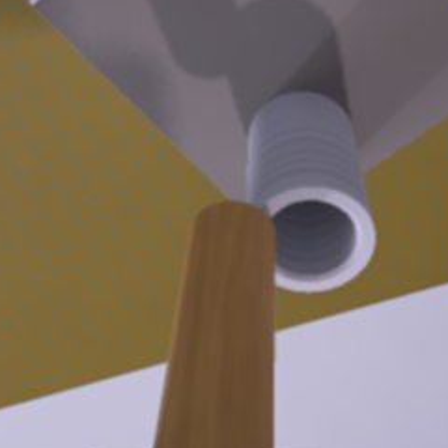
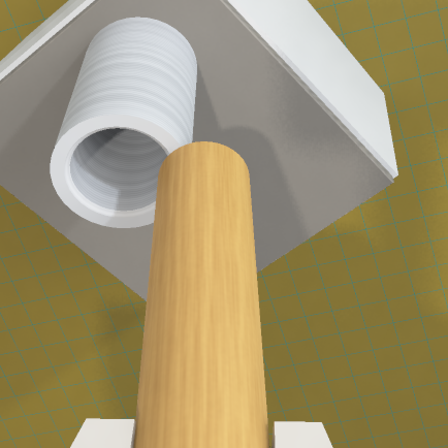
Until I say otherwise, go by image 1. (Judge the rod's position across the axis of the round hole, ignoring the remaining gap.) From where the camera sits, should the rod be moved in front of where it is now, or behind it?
behind

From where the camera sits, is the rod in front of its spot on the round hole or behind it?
in front

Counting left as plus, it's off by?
15.3 mm
